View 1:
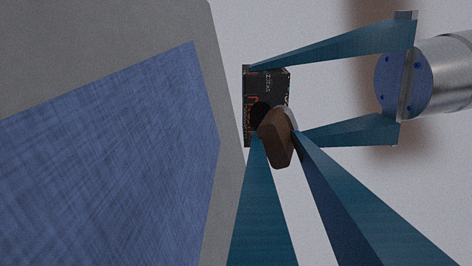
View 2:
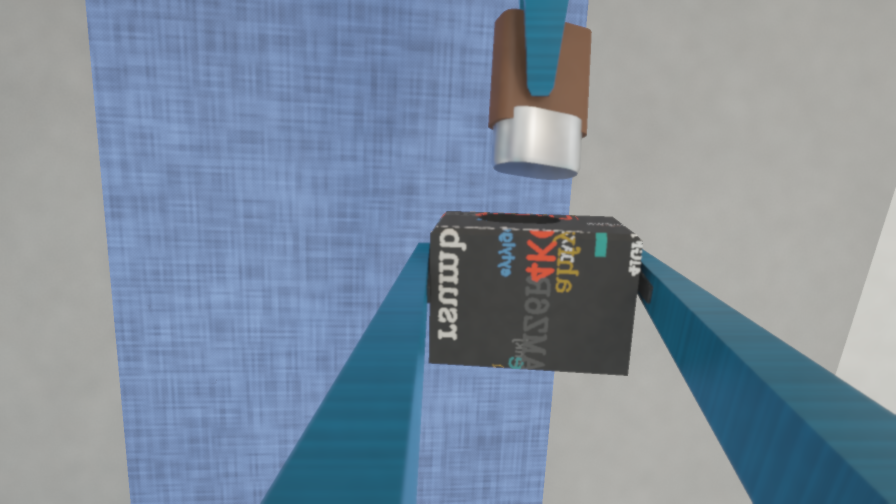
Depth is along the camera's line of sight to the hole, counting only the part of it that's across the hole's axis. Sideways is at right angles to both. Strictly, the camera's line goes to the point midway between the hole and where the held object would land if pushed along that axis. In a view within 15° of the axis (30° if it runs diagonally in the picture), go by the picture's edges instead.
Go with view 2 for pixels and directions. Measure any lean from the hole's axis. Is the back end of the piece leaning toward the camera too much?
No
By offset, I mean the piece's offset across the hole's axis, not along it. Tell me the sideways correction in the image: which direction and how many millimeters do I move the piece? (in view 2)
Left, 3.9 mm
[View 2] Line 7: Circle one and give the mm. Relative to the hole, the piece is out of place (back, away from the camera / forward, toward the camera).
Forward, toward the camera, 14.3 mm
